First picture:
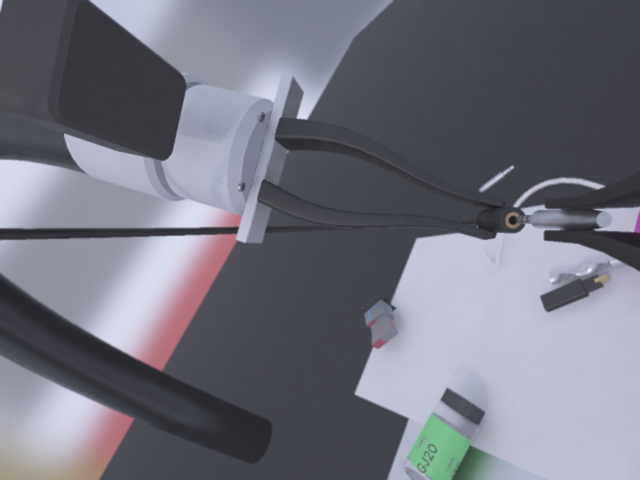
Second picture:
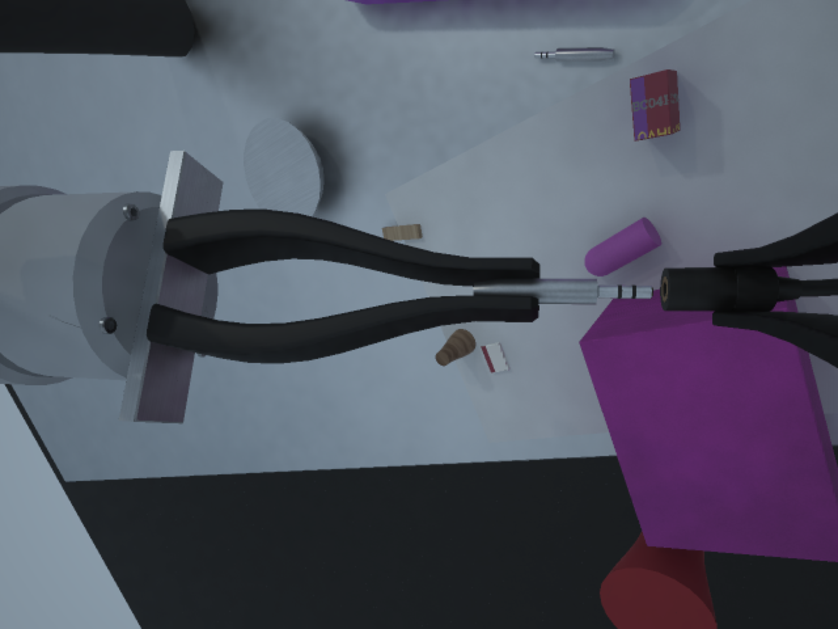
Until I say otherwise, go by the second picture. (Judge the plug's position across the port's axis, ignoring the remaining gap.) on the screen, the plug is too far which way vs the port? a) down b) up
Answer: a
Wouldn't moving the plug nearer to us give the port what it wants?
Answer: Yes
